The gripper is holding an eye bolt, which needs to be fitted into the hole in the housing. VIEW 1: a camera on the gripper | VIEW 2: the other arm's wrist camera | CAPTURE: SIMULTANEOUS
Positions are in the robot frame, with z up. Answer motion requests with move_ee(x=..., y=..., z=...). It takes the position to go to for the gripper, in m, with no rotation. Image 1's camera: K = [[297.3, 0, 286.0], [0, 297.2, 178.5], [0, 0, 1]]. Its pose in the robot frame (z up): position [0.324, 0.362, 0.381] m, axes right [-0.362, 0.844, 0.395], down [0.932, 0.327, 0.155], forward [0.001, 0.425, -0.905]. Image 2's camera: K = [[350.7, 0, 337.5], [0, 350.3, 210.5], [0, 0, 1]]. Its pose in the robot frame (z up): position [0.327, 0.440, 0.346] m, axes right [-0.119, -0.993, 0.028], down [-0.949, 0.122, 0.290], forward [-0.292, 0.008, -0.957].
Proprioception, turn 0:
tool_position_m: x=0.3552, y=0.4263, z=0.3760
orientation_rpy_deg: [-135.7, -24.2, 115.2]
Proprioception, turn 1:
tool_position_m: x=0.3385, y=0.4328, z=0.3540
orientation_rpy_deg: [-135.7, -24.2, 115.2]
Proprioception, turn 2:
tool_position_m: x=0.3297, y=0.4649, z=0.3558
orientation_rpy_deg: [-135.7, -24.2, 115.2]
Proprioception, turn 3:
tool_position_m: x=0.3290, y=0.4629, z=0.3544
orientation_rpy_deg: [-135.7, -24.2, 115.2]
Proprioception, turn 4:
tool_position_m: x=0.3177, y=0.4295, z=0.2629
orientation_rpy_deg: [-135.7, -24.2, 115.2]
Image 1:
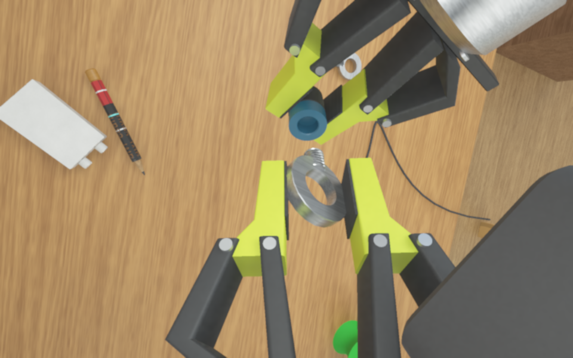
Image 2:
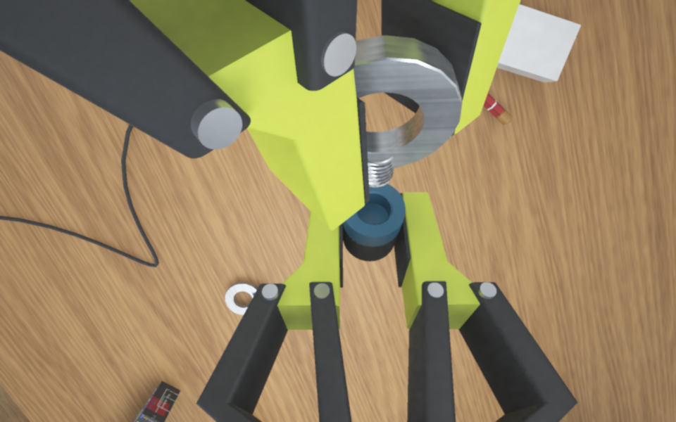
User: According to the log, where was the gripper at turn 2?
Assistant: x=0.3297, y=0.4649, z=0.3558

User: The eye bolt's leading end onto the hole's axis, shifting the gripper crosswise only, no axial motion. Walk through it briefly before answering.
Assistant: Now at x=0.3177, y=0.4295, z=0.2629
Move by x=0.0003, y=-0.0015, z=-0.0003
x: 0.3177 + 0.0003 = 0.3180
y: 0.4295 - 0.0015 = 0.4280
z: 0.2629 - 0.0003 = 0.2626
So: move_ee(x=0.3180, y=0.4280, z=0.2626)
